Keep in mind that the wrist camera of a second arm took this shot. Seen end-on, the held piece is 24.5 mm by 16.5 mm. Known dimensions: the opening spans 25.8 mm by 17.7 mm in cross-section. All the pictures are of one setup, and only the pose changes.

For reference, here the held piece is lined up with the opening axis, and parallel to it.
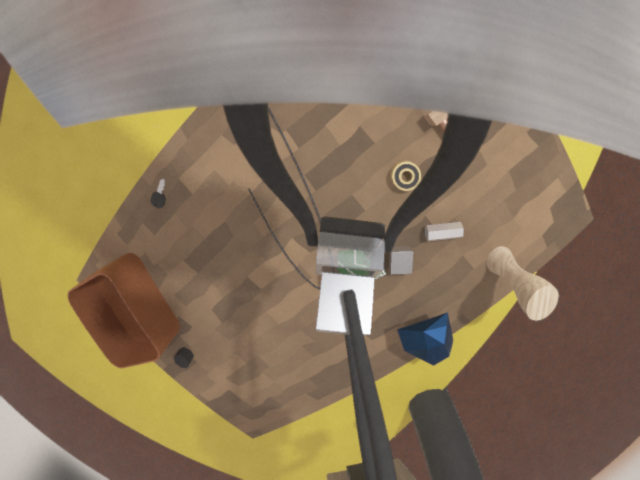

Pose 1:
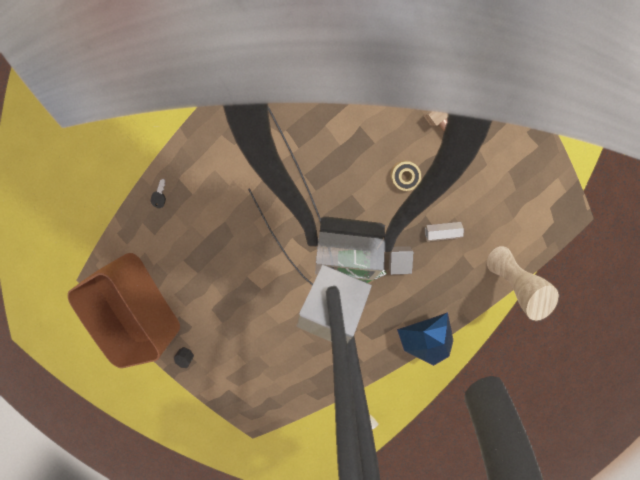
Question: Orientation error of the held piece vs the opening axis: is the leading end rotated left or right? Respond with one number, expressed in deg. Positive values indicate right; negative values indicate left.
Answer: 15
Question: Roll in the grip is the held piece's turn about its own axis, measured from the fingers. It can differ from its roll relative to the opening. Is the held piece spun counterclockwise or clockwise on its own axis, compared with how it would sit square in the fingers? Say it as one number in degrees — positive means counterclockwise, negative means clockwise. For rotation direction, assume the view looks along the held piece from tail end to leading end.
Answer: -20
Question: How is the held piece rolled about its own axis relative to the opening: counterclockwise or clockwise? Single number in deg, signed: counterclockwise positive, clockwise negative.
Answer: -2
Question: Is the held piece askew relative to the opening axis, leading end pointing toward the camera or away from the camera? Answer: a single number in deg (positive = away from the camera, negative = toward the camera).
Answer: 19
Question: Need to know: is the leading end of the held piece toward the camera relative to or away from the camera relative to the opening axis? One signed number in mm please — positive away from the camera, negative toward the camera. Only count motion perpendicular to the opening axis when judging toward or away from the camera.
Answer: -4.0

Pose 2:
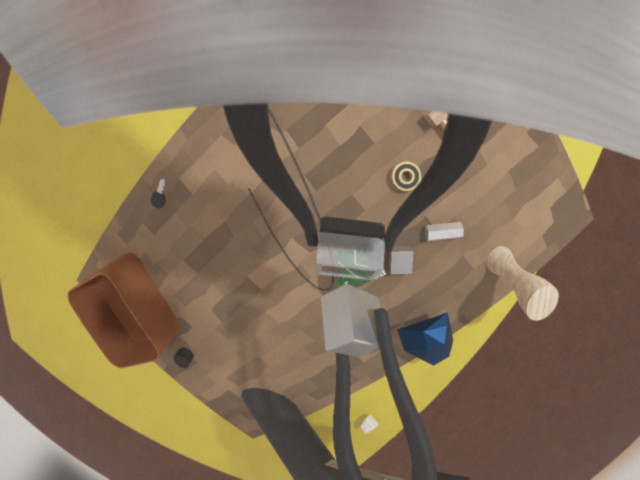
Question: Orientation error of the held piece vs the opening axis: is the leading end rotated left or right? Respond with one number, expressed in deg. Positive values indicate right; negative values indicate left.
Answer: -11
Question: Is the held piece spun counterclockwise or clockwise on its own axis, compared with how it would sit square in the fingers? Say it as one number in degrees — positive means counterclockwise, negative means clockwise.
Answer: 1
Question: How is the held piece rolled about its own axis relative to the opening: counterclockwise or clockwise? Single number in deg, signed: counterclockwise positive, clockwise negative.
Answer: -42
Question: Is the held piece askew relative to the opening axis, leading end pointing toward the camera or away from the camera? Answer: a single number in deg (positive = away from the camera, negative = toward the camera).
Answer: 18
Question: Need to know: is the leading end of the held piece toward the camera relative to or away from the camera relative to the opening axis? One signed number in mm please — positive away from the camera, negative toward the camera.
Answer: 0.3

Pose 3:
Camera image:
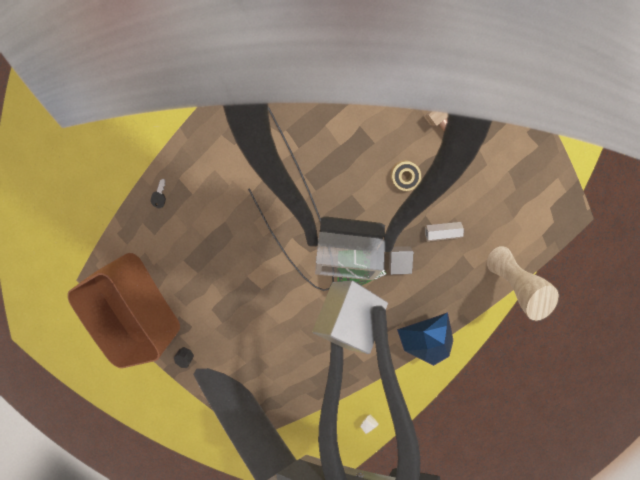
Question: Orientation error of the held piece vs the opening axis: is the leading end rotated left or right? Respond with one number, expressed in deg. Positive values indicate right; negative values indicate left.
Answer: 15
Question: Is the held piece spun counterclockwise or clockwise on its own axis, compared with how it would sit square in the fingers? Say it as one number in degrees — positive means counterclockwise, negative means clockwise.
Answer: 19
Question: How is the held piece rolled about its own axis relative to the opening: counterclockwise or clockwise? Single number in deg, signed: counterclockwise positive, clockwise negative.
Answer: -31
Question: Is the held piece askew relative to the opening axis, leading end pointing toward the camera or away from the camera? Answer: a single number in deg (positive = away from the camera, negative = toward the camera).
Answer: 7
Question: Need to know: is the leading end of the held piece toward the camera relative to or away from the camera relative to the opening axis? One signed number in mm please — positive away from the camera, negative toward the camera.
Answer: 0.9

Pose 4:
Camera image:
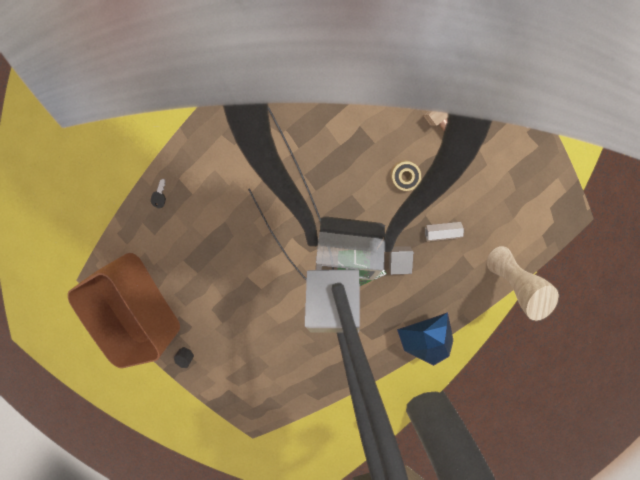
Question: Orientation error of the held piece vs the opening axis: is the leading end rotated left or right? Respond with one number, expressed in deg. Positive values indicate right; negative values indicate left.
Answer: -5
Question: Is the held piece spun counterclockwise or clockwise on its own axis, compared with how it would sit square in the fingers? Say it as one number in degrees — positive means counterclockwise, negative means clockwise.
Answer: 8
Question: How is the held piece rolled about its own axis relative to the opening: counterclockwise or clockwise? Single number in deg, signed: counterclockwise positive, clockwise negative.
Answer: 8
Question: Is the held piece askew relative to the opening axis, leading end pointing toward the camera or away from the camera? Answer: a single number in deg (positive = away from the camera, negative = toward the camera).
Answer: 6
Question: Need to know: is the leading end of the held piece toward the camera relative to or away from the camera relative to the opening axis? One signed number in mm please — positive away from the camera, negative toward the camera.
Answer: -0.7

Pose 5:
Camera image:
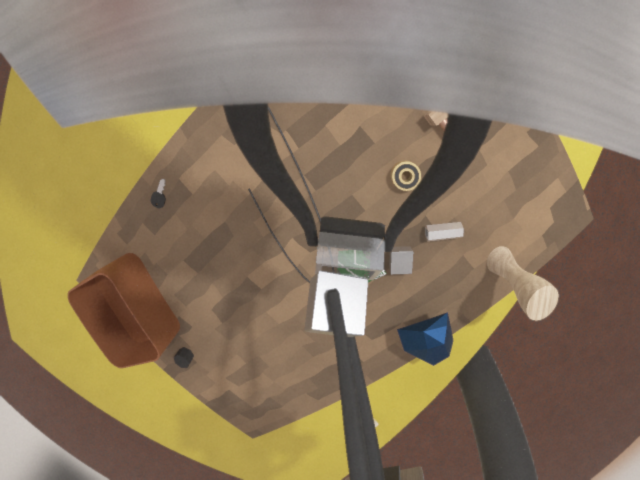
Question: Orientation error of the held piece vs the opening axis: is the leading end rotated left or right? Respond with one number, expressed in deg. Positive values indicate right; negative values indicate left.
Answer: 0
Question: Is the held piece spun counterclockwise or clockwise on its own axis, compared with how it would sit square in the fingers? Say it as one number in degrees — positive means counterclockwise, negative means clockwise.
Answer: -29
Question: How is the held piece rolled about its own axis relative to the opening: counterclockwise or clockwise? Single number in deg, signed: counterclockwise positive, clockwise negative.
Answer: -13
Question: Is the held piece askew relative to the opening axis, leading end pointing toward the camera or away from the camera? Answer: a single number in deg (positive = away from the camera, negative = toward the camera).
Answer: 3
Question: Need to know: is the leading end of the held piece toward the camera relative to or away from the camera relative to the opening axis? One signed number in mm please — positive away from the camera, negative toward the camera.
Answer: -0.3

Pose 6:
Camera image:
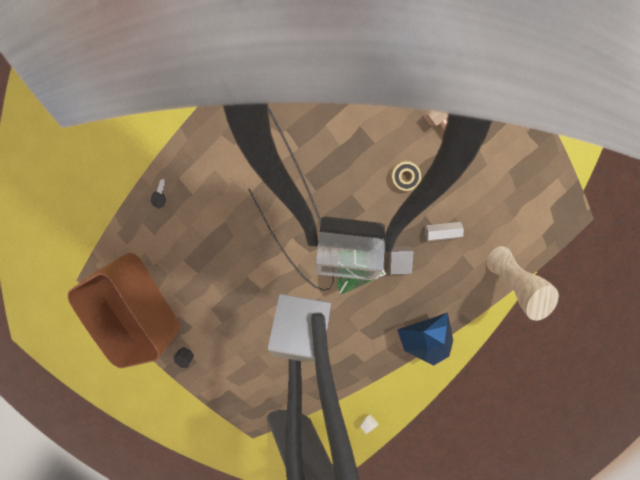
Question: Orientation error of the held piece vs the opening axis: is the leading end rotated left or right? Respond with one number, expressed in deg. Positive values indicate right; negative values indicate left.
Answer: 3
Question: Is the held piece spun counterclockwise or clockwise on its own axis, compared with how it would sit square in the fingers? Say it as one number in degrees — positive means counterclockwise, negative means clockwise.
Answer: 26
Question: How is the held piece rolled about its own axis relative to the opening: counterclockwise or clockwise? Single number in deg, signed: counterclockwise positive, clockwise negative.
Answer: 0
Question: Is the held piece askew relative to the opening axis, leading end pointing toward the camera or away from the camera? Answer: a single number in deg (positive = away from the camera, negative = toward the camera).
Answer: 12
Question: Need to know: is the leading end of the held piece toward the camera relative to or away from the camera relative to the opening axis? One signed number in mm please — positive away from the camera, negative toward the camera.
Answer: 2.1

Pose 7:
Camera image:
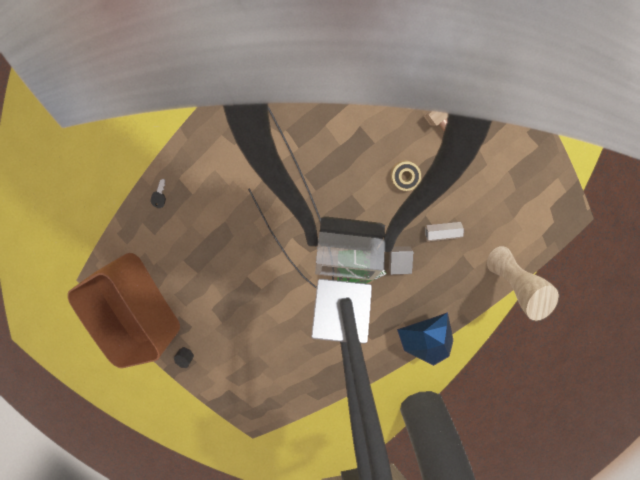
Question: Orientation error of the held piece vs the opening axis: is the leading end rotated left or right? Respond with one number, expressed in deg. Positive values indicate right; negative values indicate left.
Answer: 0
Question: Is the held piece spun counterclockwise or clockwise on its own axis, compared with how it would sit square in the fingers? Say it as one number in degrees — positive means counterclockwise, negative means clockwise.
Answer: 0
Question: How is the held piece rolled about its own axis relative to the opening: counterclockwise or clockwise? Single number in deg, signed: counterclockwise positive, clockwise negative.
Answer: -2
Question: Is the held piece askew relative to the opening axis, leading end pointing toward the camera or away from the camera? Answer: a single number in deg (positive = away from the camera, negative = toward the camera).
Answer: 0
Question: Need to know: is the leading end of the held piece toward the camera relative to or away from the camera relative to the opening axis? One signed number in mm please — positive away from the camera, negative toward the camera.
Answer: -2.0
